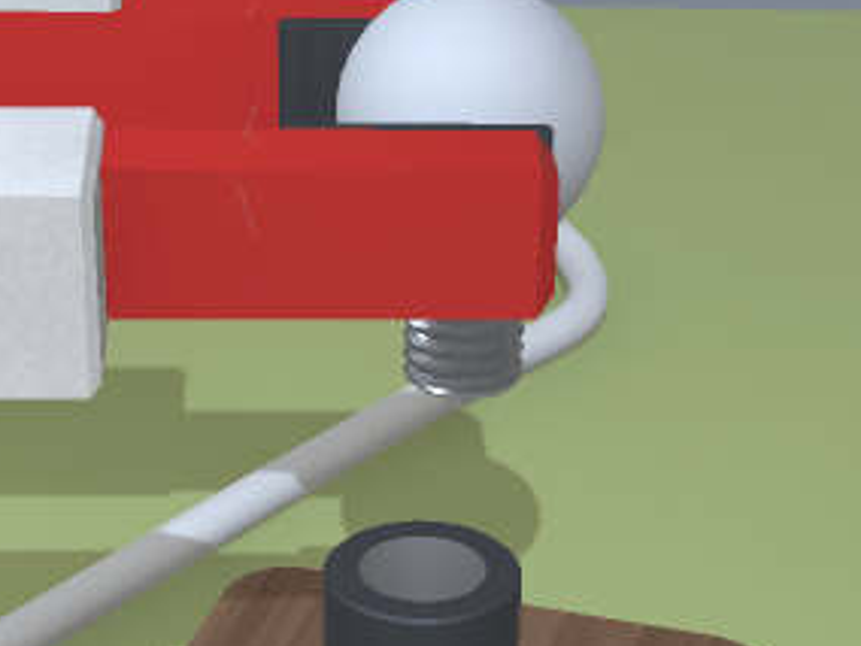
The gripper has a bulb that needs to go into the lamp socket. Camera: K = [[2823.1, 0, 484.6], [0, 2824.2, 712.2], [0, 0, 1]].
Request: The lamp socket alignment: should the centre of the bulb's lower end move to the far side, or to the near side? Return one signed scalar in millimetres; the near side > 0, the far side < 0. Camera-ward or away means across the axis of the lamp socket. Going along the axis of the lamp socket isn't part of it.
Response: 0
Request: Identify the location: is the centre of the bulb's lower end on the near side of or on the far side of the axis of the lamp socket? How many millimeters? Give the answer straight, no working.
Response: 0 mm
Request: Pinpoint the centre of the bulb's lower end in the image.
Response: [462, 374]
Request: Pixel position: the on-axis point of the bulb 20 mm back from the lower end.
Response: [468, 187]
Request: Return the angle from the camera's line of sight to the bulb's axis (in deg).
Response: 63
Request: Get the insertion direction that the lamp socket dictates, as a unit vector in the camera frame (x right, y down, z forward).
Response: [-0.03, 0.83, 0.55]
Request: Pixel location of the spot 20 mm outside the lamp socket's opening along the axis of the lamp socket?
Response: [426, 396]
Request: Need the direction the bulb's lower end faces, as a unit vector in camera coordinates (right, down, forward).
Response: [-0.03, 0.83, 0.55]
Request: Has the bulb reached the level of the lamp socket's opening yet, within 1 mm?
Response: No
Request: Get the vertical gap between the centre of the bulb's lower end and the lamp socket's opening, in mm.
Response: 22
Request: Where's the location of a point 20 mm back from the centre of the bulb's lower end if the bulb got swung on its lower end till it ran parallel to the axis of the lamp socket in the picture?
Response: [468, 187]
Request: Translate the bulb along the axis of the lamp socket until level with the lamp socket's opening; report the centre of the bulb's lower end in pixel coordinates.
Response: [456, 567]
